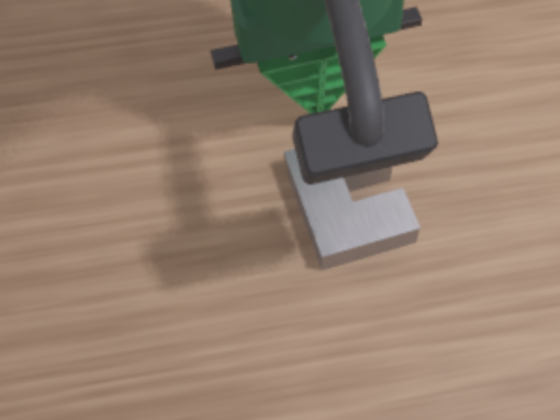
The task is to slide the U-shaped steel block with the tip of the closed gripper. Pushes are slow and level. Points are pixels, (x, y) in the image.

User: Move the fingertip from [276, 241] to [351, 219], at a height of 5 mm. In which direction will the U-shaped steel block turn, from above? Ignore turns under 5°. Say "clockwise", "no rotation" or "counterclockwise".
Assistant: counterclockwise
